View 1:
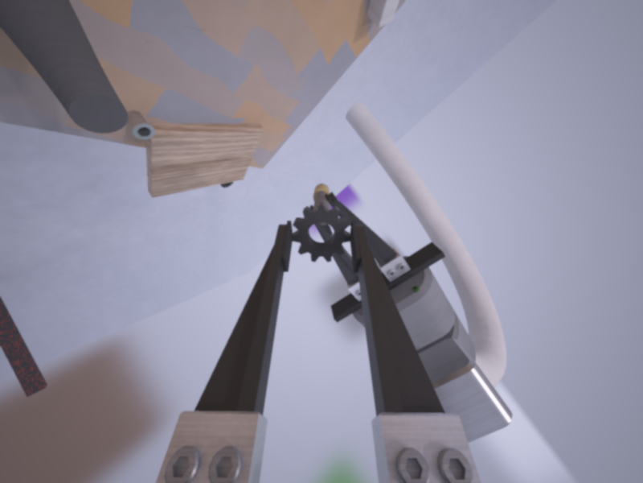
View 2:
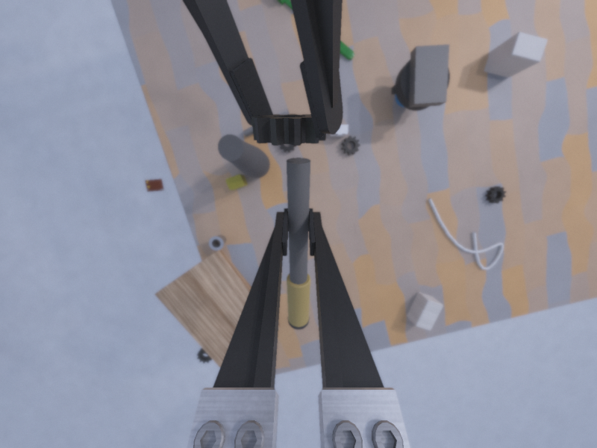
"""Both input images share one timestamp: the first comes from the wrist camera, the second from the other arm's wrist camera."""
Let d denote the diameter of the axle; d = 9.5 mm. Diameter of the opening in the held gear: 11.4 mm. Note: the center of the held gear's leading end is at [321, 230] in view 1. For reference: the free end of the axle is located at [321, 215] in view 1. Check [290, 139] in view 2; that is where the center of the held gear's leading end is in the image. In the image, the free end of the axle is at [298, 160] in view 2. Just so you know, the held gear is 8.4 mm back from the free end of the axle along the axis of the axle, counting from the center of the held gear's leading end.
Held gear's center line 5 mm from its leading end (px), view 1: [321, 233]
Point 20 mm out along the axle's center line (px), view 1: [321, 227]
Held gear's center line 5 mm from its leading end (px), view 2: [289, 123]
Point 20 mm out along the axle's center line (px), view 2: [298, 101]
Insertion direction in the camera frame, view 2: [0.00, 0.86, 0.51]
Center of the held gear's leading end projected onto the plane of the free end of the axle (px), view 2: [290, 163]
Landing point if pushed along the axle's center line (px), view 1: [321, 225]

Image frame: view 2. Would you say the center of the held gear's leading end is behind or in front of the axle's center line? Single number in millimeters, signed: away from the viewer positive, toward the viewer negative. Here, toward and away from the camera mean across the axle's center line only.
-4

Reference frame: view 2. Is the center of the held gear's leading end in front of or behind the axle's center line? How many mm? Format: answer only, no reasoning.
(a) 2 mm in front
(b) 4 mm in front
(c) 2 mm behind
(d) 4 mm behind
b

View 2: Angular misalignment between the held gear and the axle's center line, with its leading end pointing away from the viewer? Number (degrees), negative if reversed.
0

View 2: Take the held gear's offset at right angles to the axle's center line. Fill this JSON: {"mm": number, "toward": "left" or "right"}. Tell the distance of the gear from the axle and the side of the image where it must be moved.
{"mm": 3, "toward": "right"}

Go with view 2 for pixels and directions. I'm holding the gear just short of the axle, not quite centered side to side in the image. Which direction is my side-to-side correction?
Rightward.
